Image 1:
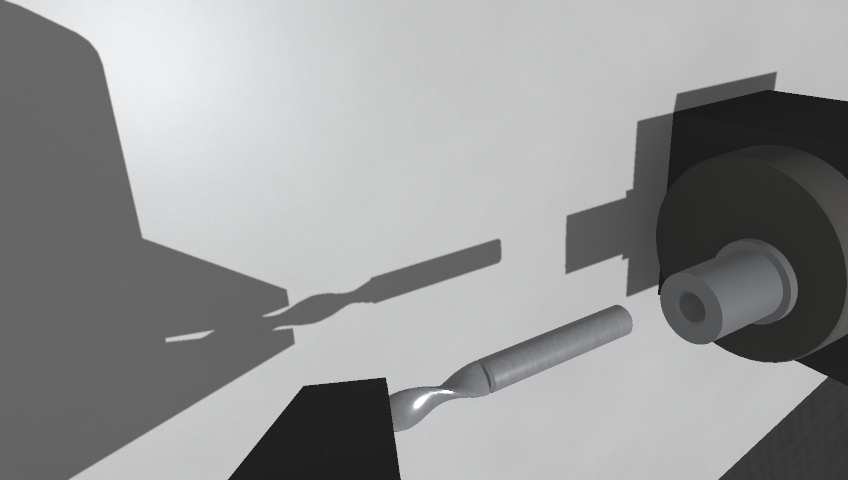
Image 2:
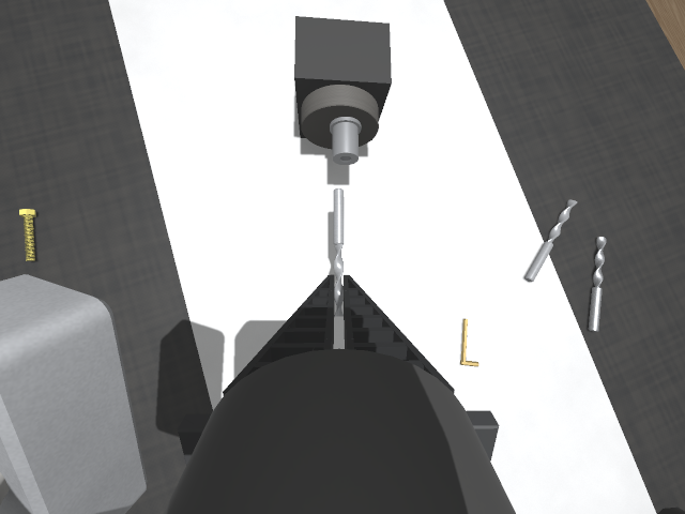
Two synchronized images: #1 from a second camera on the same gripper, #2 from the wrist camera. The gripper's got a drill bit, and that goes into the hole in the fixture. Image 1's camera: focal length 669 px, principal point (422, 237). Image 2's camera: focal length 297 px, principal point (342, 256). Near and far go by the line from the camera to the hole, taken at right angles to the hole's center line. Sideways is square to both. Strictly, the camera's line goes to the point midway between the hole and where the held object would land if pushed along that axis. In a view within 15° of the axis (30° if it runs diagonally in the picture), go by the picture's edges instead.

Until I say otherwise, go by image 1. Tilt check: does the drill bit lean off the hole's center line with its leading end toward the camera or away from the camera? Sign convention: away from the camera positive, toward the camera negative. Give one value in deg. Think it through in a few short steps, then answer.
Leading end at (623, 318)
50 mm back along its center line: (426, 400)
If it were straight, that would be at (426, 400)
The difference has a component of 0.0 px toward the camera
At about 2.04 px/mm, that's 0.0 / 2.04 = 0.0 mm
Its tail end leans asin(0.0 / 50) = 0° that way
=> 0

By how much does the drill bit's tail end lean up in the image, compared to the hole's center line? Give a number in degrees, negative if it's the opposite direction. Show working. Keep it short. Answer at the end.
Leading end at (623, 318)
50 mm back along its center line: (426, 400)
If it were straight, that would be at (426, 400)
The difference has a component of 0.0 px down in the image
At about 5.53 px/mm, that's 0.0 / 5.53 = 0.0 mm
Its tail end leans asin(0.0 / 50) = 0° that way
=> 0

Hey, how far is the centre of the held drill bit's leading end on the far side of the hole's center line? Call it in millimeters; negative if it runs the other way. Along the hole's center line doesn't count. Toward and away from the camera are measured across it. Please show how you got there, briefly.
Image 1: leading end at (623, 318), hole at (689, 308)
Image 2: leading end at (338, 189), hole at (345, 159)
Let g be the gap along the axis, d the offset away from image 1's camera, and s the offset downward in image 1
s ≈ -3.7 mm
In image 1 it looks 13.4 mm out along the axis: 0.71 g + 0.7 d + 0.01 s = 13.4
In image 2 it looks -4.8 mm across the axis (right is positive): 0.58 d + 0.82 s = -4.8
Solving: g = 21.9 mm, d = -3.0 mm
=> -3.0

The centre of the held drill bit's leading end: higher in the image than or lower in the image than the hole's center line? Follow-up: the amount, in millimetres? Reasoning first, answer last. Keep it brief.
Leading end at (623, 318), hole at (689, 308)
Gap along the axis ≈ 21.9 mm
Pushed straight in, it lands at (691, 290)
Its miss has a component of 16.2 px up in the image
Scale that way ≈ 4.4 px/mm
Offset = 16.2 / 4.4 = 3.7 mm
=> higher, 3.7 mm
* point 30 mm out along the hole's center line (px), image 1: (594, 349)
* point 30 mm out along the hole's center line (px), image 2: (345, 201)
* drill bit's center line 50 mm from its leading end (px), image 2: (338, 264)
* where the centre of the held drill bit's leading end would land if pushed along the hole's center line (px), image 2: (338, 158)

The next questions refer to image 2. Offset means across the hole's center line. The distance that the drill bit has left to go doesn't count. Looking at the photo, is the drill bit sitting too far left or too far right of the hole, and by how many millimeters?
Too far left, 4.8 mm
